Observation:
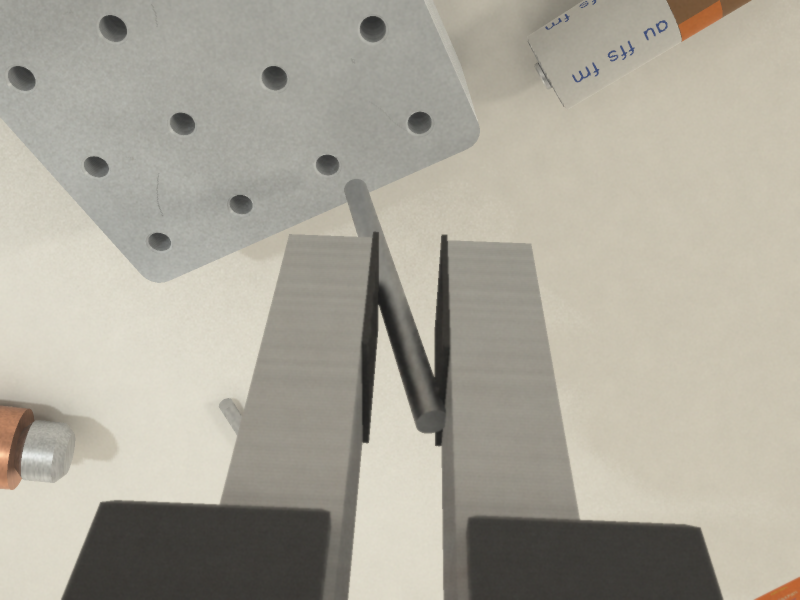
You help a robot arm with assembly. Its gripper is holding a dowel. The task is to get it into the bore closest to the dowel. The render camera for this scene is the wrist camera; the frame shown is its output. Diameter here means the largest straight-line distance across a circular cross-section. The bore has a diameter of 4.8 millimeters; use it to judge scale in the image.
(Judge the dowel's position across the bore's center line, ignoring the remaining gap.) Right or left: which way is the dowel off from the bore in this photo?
It's off to the right.
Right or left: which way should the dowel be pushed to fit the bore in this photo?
It should be pushed to the left.
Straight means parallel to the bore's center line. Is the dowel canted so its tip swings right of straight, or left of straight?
Left
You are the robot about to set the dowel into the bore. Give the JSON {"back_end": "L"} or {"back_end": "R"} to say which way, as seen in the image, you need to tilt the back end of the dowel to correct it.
{"back_end": "L"}
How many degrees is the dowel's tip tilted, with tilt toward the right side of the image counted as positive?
-9°
